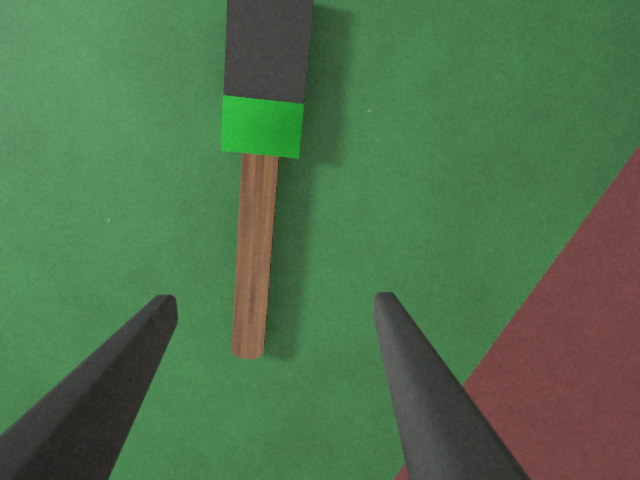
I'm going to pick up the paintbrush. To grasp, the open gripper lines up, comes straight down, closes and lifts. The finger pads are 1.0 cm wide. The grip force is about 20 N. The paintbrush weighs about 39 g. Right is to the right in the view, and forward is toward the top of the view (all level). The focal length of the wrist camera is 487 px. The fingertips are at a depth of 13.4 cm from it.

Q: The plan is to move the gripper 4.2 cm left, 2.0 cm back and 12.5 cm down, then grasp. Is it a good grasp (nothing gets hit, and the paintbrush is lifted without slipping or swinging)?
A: No

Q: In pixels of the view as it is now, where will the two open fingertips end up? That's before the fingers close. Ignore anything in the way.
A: [160, 233] and [263, 232]

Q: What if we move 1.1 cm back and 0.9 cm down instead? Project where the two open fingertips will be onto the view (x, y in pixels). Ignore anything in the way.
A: [188, 328] and [368, 325]

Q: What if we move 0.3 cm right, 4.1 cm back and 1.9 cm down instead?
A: [211, 392] and [370, 390]

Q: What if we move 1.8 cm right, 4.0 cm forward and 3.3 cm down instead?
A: [251, 144] and [424, 143]
